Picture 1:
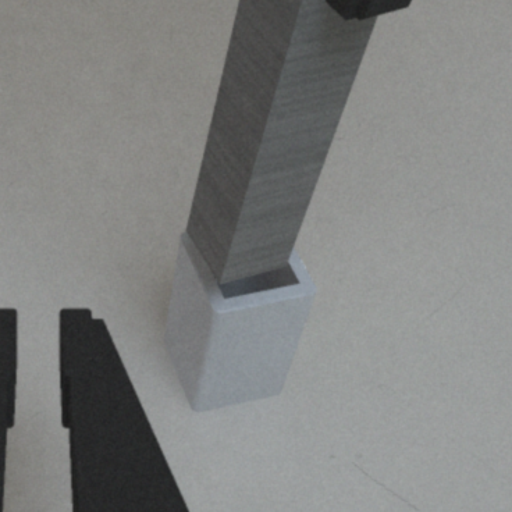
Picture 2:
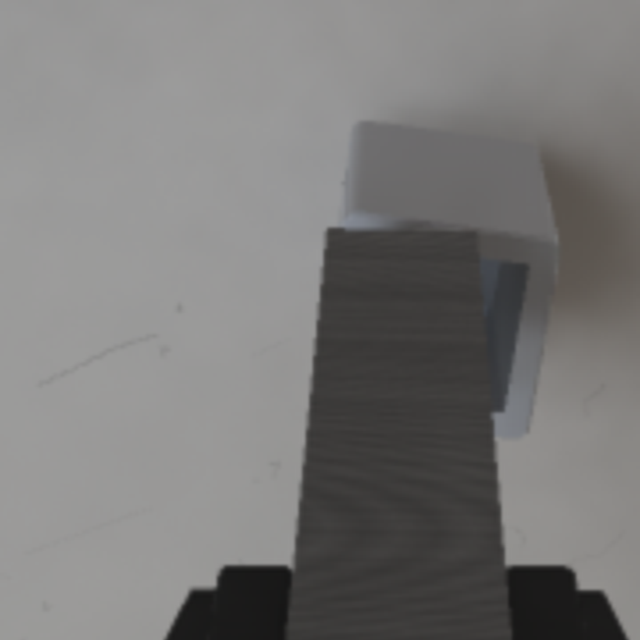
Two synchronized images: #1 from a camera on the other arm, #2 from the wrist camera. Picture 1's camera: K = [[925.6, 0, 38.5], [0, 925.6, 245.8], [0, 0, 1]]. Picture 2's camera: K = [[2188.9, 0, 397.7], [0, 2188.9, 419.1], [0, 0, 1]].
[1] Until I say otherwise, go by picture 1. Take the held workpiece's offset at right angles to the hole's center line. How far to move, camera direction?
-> 7.6 mm away from the camera.
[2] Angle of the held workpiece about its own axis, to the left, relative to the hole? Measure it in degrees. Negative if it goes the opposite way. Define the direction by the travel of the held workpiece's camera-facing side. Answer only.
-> -7
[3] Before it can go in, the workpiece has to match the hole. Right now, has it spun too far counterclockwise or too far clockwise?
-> counterclockwise
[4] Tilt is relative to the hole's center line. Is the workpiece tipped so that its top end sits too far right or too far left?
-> right
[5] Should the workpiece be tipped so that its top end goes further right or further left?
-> left
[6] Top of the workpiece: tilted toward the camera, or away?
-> Away
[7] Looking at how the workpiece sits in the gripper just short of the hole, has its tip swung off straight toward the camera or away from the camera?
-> Its tip has swung 2° toward the camera.
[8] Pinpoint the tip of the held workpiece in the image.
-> [235, 248]
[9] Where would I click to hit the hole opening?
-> [247, 261]
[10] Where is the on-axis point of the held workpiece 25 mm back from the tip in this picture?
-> [263, 154]
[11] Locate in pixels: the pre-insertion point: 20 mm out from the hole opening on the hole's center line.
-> [263, 195]
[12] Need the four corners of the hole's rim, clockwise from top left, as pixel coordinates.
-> [196, 239], [268, 225], [300, 283], [224, 299]
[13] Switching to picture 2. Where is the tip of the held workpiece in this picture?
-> [399, 300]
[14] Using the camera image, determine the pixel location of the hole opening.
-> [438, 329]
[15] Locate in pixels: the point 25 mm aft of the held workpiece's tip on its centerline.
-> [399, 403]
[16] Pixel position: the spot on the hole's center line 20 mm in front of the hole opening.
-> [441, 397]
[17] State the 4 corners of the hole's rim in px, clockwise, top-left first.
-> [369, 242], [529, 264], [504, 413], [348, 392]
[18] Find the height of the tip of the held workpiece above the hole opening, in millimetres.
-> 11.6
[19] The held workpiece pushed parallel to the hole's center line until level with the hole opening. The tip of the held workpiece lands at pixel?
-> [400, 264]
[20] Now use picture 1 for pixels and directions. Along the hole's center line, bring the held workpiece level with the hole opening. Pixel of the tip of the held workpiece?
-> [226, 284]
